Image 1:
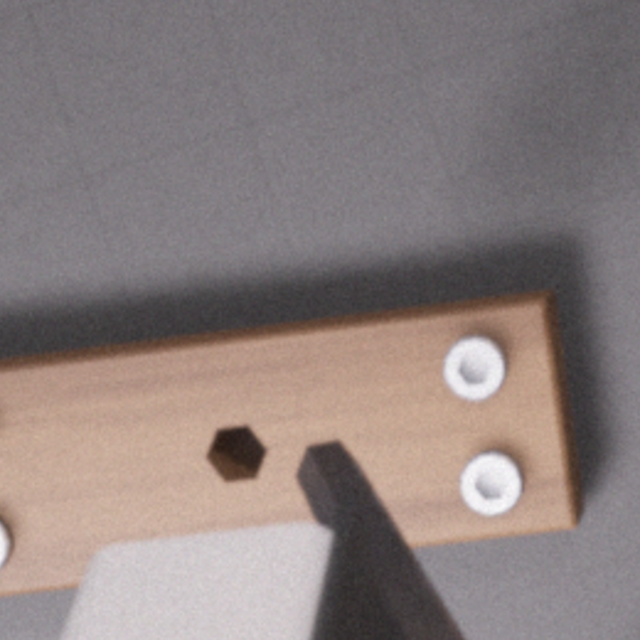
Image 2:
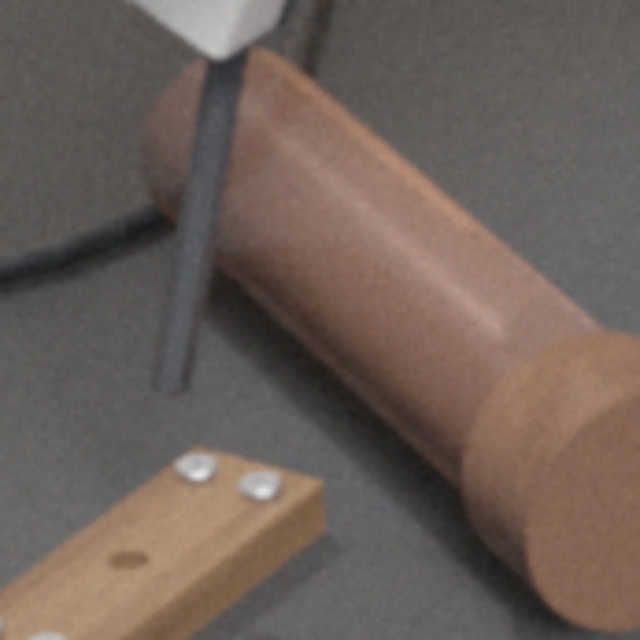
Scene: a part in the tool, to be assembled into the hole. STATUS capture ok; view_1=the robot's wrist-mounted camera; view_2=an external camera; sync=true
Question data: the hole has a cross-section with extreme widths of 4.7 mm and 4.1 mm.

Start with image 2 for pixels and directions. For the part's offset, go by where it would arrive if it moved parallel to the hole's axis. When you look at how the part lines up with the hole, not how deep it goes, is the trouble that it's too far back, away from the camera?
Yes
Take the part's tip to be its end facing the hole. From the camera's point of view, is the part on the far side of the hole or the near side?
The far side
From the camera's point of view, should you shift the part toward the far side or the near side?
The near side
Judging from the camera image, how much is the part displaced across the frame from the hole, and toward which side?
6 mm toward the right
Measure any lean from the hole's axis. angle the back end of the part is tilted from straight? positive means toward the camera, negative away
-12°
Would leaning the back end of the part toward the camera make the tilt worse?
No
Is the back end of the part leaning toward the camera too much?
No
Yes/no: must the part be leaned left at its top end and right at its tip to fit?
yes
